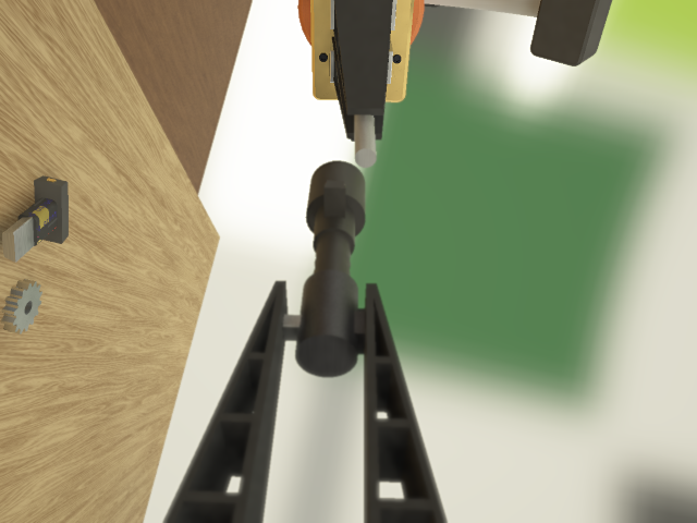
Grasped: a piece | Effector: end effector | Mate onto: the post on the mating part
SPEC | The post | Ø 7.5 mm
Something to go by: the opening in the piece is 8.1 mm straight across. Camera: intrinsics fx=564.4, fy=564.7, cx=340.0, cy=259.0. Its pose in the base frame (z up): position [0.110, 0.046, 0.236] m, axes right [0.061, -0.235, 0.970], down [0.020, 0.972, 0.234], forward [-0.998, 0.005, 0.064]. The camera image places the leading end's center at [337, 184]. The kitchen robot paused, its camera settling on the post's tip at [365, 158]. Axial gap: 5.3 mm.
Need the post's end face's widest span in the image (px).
22 px
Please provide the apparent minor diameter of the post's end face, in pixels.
19 px
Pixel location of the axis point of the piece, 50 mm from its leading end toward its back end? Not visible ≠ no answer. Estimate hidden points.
[331, 277]
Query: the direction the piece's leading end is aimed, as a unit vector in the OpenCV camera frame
[0.03, -0.62, 0.78]
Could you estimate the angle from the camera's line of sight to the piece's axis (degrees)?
31 degrees
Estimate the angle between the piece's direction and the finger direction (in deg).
1 degree
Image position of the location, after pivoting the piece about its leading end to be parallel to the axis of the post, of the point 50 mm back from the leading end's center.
[333, 281]
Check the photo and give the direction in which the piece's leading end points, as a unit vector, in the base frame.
[-0.79, -0.60, -0.07]
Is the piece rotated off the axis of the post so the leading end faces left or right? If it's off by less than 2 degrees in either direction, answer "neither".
neither
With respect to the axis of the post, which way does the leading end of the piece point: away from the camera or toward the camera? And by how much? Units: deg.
away, 1 degree
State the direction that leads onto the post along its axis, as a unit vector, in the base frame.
[-0.78, -0.62, -0.08]
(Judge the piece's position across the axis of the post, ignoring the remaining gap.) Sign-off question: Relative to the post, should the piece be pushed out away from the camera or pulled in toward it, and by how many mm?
In toward the camera, 7 mm
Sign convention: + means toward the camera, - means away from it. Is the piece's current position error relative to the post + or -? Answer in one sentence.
The error is -.
